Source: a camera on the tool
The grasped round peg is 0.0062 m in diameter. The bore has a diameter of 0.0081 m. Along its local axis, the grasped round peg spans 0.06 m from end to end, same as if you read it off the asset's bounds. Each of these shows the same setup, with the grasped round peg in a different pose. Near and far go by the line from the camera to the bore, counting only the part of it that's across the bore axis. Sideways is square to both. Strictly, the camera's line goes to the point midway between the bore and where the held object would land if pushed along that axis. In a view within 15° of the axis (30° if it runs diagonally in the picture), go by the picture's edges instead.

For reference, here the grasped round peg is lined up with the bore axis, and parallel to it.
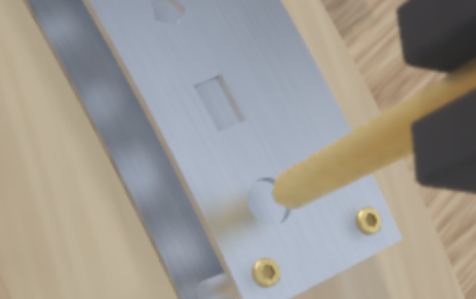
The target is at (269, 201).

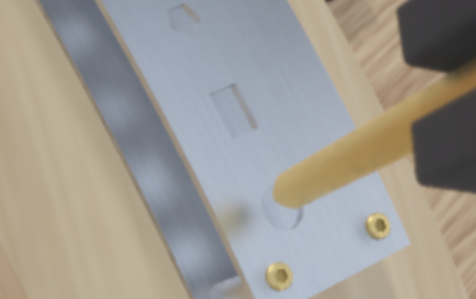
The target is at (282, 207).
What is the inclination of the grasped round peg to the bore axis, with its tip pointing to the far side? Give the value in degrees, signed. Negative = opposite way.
0
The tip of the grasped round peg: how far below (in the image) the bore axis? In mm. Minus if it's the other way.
-1.8
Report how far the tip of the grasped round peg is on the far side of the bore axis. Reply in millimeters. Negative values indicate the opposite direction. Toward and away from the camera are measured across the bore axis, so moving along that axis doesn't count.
-3.4

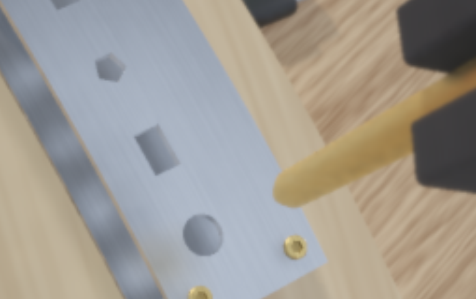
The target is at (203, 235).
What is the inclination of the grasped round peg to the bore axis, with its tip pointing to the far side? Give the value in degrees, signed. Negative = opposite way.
-2
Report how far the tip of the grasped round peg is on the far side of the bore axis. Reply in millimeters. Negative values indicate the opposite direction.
4.6

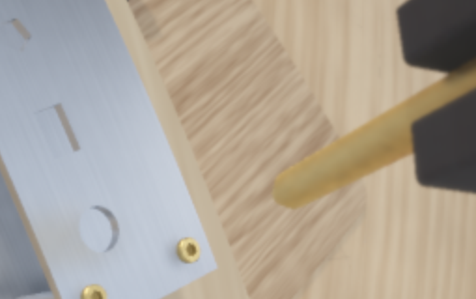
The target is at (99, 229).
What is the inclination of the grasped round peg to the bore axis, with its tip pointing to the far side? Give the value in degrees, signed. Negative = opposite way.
17
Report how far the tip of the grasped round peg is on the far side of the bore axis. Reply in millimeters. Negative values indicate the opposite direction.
19.4
